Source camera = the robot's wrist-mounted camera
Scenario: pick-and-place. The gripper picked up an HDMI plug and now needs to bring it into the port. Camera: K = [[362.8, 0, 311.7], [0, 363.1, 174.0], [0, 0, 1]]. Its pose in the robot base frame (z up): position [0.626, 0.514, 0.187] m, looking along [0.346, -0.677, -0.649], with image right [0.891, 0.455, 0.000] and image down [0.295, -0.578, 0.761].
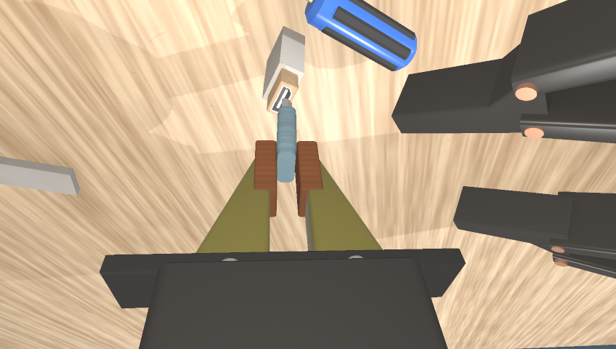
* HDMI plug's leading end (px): [286, 111]
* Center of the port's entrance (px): [282, 100]
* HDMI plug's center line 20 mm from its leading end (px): [286, 138]
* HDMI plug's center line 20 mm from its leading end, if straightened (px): [285, 139]
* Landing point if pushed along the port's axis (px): [286, 100]
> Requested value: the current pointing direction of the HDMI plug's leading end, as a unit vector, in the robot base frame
[0.00, -0.10, -0.99]
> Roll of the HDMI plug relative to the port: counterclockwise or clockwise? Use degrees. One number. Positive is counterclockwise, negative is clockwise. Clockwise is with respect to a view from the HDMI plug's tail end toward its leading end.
22
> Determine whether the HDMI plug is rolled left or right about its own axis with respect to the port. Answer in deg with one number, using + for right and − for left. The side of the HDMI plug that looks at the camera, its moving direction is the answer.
-22
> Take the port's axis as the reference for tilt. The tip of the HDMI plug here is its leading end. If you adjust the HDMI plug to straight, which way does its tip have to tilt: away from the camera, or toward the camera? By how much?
Toward the camera, 2 degrees
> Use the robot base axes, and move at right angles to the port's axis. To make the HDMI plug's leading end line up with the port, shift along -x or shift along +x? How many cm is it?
0.2 cm -x
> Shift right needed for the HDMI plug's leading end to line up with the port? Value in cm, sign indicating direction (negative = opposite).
-0.2
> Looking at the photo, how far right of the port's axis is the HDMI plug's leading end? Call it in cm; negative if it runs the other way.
0.2
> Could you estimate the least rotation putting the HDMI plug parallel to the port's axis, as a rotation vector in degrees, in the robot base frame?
[2, 0, 0]
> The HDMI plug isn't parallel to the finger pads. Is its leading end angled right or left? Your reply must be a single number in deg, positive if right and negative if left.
2
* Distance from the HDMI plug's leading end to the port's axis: 0.2 cm
